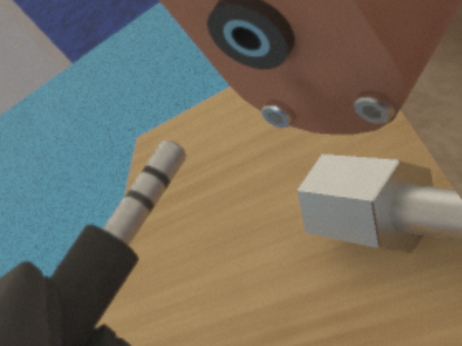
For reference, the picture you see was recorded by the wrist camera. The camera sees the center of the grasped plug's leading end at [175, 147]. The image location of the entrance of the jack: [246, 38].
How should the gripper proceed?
It's lined up and straight, so guide it straight in.
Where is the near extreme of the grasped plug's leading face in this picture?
[178, 143]
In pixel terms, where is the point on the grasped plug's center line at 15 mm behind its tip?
[107, 250]
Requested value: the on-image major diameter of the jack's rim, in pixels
33 px
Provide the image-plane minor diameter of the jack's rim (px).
20 px
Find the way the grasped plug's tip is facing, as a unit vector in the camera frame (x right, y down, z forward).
[0.55, -0.80, 0.23]
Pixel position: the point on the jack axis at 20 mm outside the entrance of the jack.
[161, 165]
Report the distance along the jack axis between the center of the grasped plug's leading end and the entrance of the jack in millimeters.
17.0 mm
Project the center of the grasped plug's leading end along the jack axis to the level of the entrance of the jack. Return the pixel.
[247, 40]
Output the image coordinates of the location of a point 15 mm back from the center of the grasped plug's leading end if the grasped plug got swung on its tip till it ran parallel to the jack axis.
[106, 250]
